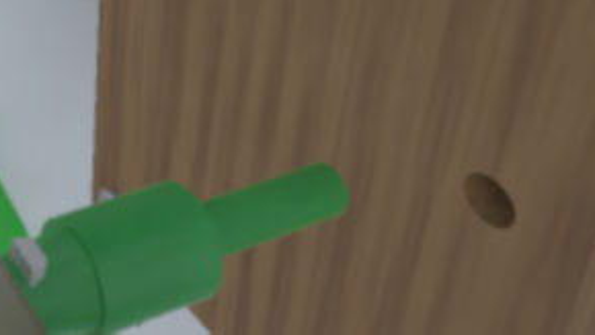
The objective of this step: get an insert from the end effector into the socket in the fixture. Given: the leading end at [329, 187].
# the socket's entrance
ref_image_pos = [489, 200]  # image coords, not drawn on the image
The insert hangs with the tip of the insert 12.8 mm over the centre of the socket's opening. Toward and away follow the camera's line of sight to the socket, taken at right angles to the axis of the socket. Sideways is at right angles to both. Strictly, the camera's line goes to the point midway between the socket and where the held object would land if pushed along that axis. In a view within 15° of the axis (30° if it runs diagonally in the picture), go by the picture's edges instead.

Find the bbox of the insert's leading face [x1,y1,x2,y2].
[310, 161, 349, 214]
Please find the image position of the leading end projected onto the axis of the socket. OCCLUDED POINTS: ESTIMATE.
[385, 267]
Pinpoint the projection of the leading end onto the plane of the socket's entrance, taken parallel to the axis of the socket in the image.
[432, 127]
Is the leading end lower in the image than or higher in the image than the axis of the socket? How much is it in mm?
higher, 7 mm
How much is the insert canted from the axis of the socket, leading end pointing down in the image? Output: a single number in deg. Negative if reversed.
8
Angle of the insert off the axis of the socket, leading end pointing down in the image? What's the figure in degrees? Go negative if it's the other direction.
8
